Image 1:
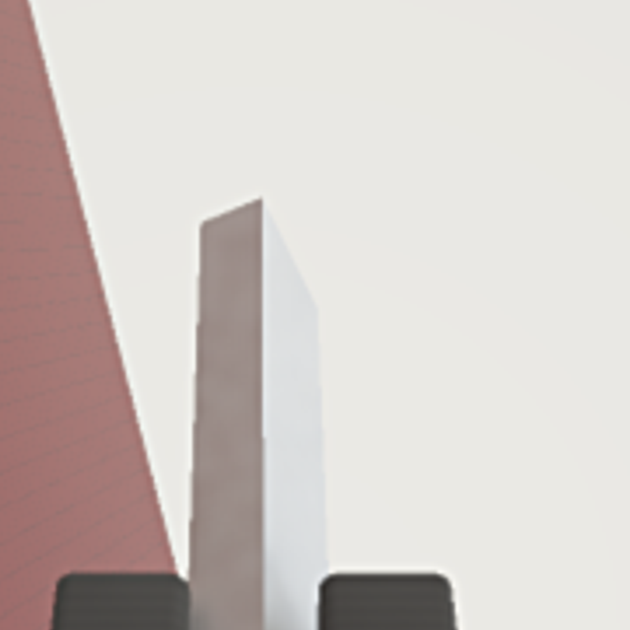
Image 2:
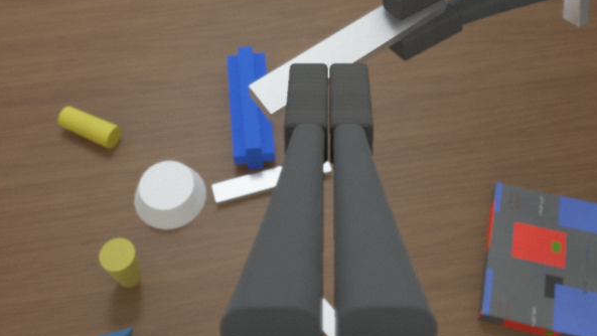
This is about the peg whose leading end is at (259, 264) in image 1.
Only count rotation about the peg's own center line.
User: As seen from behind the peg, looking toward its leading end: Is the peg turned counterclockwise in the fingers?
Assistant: yes

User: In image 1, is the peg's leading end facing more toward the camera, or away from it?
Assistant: away

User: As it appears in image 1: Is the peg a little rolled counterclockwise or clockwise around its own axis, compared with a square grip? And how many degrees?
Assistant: counterclockwise, 24°

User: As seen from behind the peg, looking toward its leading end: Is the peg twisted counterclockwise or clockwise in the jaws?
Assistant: counterclockwise
